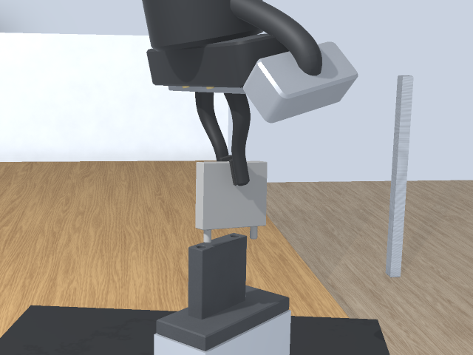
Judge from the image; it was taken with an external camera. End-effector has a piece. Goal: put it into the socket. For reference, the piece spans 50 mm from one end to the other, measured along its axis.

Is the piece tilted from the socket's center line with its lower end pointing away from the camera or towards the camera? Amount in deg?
6° towards
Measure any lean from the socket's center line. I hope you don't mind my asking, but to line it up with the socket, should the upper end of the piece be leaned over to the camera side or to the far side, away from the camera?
Camera side
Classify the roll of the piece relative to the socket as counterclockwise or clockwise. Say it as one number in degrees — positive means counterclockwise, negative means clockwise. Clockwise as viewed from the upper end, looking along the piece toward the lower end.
-20
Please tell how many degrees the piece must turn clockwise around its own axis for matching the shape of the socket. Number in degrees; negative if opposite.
-20
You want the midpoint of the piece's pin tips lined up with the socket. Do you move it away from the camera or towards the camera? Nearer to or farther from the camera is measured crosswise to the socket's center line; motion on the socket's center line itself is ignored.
Away
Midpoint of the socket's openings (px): x=218, y=241
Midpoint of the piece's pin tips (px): x=230, y=240
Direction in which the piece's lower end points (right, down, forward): [-0.02, 1.00, 0.08]
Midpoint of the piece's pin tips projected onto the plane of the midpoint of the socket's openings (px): x=230, y=246
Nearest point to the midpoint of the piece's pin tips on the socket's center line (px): x=218, y=235
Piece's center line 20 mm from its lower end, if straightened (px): x=231, y=210
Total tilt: 6°
